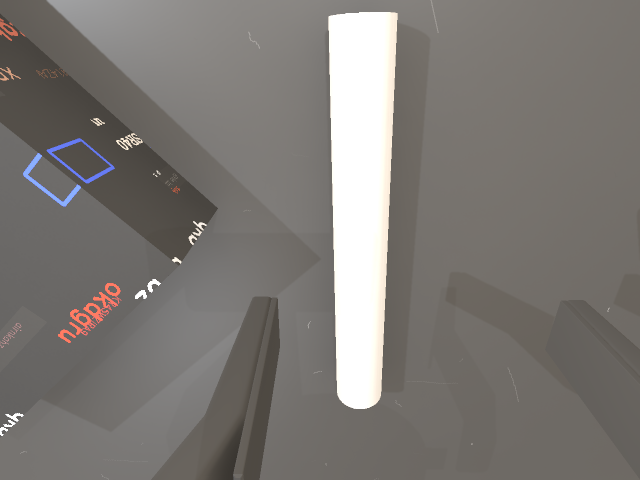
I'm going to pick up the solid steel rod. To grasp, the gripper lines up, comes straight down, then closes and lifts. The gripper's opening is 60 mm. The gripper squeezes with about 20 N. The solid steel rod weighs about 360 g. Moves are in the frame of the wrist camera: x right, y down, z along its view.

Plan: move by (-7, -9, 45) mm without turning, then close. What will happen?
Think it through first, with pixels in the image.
Open fingertips: (272, 267) and (452, 269)
Their height above the table: 27 mm
Way in: clear.
Between the pads: nothing. They close 7 mm short of it.
Answer: The fingers miss it, and close on air.

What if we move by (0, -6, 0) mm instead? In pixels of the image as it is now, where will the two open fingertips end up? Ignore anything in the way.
(279, 294) and (551, 297)

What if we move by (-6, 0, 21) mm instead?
(263, 305) and (482, 308)
